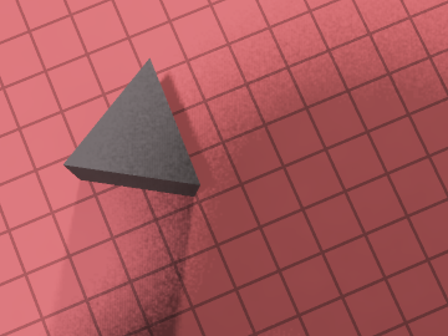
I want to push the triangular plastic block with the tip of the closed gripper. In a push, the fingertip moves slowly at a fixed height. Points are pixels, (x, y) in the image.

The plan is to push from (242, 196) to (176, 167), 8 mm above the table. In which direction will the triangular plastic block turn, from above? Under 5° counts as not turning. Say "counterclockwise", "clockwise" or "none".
clockwise
